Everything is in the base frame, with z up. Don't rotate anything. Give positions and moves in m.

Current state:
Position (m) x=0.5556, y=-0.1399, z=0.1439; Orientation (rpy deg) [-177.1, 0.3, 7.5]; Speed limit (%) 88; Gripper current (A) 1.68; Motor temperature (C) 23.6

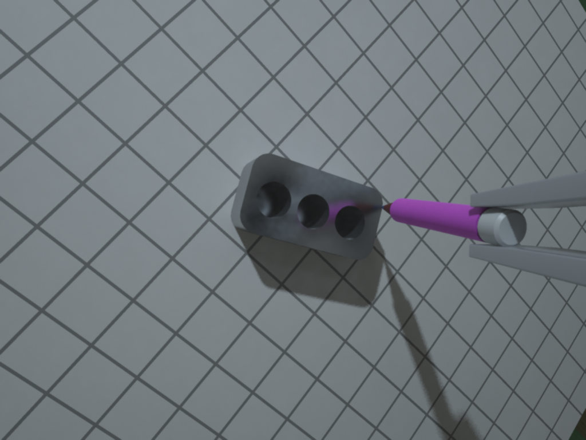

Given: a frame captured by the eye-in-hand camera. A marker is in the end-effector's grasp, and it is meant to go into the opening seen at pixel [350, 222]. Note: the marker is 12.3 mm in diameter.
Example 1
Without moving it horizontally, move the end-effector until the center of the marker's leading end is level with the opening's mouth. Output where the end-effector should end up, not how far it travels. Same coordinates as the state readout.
x=0.5556, y=-0.1399, z=0.1436
